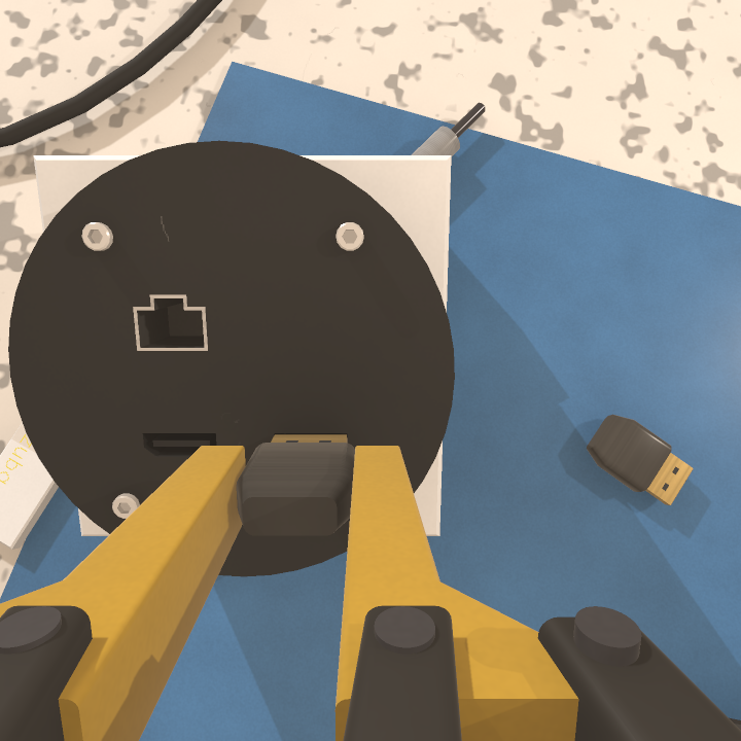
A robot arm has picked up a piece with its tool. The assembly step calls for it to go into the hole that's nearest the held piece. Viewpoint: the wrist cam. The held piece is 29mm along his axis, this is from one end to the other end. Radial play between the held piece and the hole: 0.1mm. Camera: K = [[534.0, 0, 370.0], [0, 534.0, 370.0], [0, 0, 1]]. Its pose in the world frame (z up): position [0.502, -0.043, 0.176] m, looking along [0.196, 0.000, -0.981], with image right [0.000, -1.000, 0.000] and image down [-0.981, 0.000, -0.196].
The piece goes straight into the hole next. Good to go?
Yes. It's lined up and straight, so push it straight in.
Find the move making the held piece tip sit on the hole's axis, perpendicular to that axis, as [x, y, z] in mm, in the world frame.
[0.0, 0.1, 0.0]
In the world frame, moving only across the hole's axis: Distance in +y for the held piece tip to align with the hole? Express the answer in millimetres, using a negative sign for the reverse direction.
0.1
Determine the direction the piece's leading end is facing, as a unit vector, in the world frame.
[0.40, 0.00, -0.92]
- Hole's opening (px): [311, 444]
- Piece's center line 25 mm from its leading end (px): [293, 503]
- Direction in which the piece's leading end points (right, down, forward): [0.00, -0.21, 0.98]
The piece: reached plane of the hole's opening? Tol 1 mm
Yes
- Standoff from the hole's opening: 0.2 mm
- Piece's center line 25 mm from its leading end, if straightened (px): [293, 503]
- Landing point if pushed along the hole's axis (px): [311, 444]
